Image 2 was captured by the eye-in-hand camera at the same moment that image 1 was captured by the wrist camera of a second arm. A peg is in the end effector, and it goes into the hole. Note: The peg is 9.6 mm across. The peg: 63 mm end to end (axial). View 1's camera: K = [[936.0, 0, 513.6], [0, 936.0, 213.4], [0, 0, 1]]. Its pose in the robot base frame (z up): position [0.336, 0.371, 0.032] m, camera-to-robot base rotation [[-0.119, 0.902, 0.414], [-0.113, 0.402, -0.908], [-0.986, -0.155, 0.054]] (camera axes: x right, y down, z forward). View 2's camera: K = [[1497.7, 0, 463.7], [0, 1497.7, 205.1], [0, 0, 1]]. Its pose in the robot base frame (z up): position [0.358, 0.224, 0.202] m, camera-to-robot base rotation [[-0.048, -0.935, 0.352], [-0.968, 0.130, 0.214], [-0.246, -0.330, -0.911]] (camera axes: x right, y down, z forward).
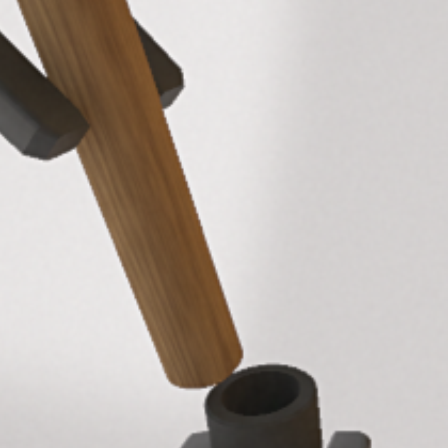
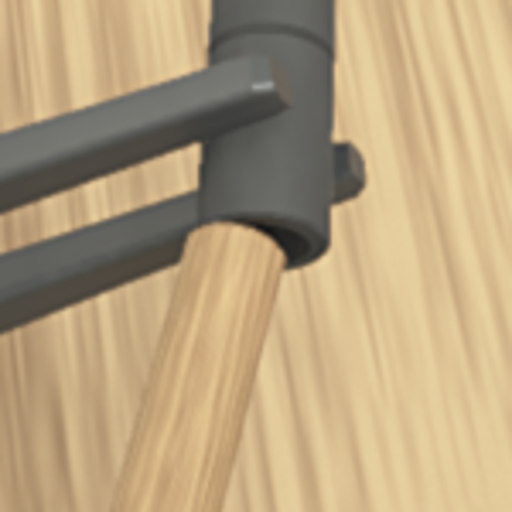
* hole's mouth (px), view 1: x=261, y=392
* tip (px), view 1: x=206, y=367
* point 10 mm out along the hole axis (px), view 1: x=252, y=323
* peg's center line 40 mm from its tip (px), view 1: x=101, y=77
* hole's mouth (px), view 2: x=262, y=245
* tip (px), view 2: x=238, y=243
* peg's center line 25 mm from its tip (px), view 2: x=172, y=489
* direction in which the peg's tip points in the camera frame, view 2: [0.17, -0.86, 0.48]
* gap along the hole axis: 3 mm
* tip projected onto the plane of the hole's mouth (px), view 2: x=240, y=215
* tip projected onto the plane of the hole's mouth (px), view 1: x=209, y=387
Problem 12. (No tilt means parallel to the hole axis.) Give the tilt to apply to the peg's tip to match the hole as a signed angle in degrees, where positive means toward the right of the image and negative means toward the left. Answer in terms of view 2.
-11°
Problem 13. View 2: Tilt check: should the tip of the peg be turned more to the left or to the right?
left
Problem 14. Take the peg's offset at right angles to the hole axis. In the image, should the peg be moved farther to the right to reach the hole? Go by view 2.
Yes
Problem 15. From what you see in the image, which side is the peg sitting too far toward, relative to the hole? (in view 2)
The left
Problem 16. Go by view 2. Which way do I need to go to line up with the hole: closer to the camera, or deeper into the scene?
Deeper into the scene.
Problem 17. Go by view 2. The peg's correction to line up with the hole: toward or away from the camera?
Away
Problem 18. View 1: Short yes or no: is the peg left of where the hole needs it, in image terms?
Yes
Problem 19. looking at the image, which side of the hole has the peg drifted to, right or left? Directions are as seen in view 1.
left
